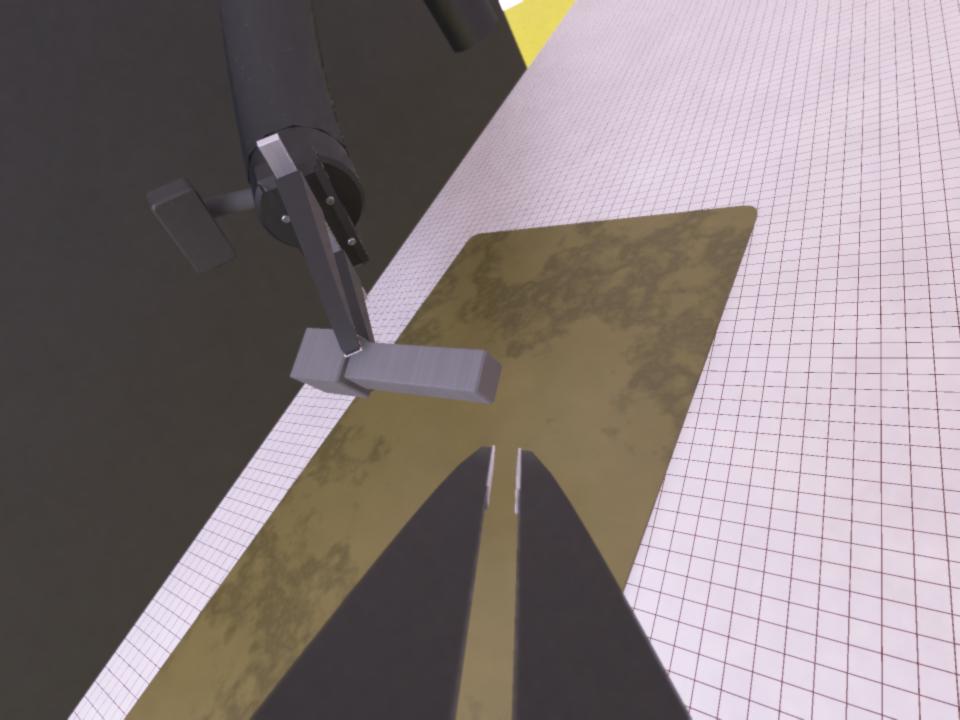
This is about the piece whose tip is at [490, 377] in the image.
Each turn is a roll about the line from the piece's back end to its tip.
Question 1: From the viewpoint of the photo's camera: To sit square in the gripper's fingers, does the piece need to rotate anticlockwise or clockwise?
clockwise
